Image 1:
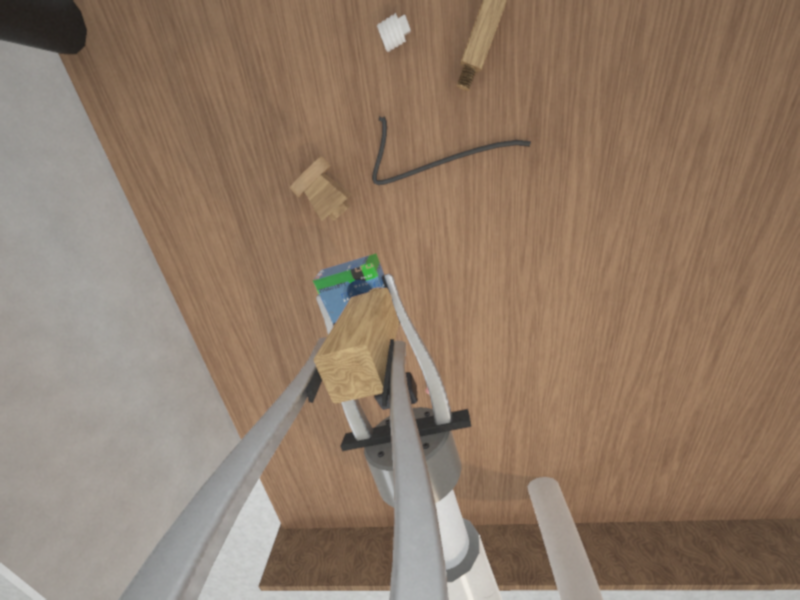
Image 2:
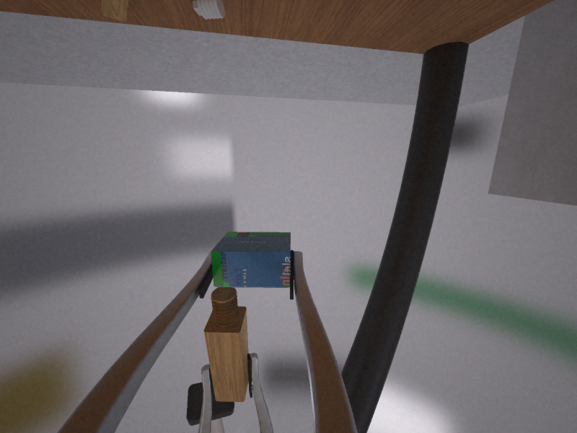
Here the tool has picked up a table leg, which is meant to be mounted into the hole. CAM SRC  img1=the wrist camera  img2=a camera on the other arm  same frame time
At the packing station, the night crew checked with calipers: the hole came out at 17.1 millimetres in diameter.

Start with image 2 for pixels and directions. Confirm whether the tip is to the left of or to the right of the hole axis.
left
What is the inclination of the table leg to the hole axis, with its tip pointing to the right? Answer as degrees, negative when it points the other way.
-1
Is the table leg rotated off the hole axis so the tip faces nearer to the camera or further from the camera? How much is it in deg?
6 degrees nearer
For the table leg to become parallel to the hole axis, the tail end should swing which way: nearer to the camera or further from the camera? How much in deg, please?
6 degrees nearer
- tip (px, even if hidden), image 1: [379, 298]
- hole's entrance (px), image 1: [359, 293]
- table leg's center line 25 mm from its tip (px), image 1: [373, 314]
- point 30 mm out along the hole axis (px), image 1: [350, 314]
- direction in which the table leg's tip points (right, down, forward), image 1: [0.07, -0.34, 0.94]
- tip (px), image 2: [223, 292]
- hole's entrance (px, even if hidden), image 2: [247, 273]
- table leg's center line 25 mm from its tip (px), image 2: [227, 324]
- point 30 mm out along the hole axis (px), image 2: [249, 315]
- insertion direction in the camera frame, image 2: [0.00, -0.97, -0.25]
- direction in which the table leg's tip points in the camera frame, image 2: [0.01, -0.94, -0.35]
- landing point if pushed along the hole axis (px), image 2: [222, 276]
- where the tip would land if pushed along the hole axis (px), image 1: [381, 291]
